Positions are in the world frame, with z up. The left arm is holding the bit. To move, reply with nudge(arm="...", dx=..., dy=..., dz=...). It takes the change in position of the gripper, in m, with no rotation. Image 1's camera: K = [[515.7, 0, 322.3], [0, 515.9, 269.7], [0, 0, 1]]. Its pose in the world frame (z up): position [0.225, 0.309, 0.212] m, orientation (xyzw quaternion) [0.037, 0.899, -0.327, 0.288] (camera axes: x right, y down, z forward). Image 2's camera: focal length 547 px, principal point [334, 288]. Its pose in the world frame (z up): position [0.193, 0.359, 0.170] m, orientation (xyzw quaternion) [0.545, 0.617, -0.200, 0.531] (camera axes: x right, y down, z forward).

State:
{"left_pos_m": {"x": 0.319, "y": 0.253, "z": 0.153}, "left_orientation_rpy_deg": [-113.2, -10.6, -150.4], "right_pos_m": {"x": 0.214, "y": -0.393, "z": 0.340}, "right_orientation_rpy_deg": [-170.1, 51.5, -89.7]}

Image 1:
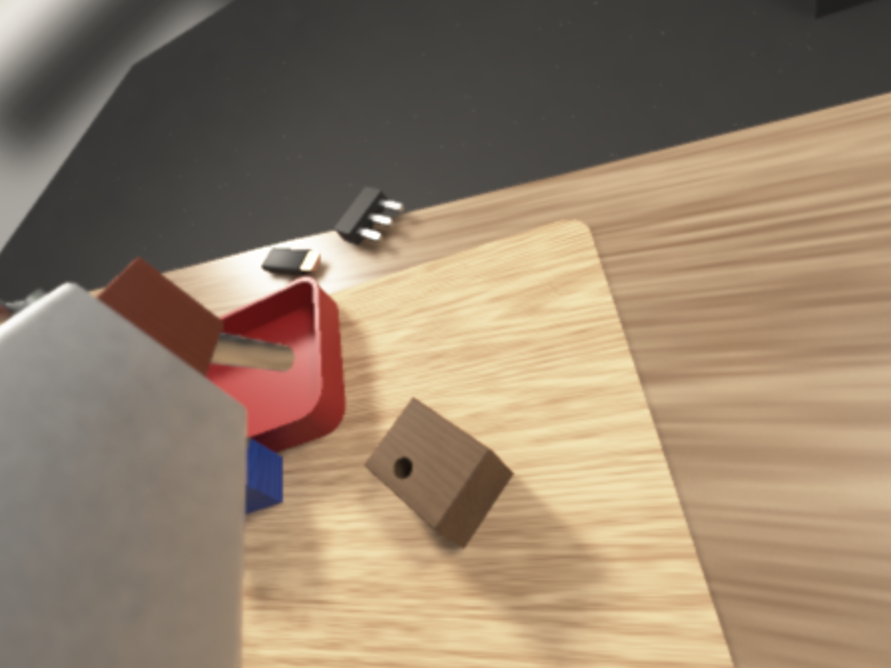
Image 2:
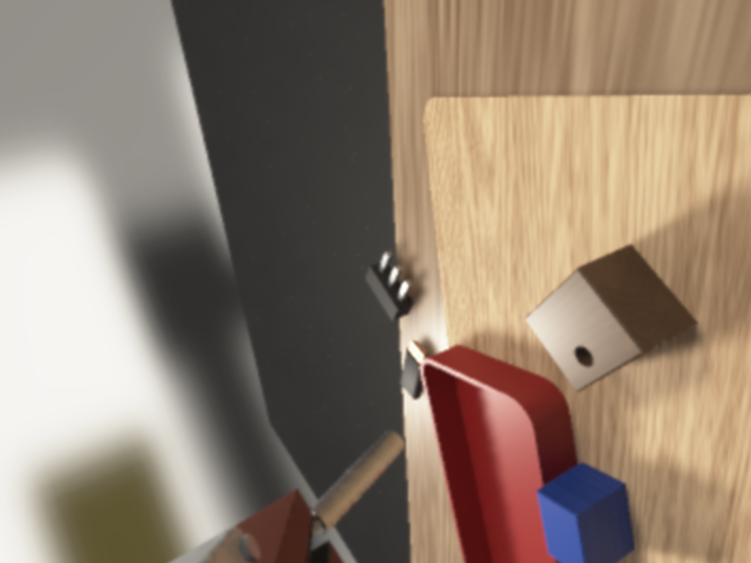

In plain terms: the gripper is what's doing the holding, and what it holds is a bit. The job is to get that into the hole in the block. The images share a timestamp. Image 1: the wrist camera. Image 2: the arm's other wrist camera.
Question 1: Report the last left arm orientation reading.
[-113.2, -10.6, -150.4]
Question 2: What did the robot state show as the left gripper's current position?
{"x": 0.319, "y": 0.253, "z": 0.153}
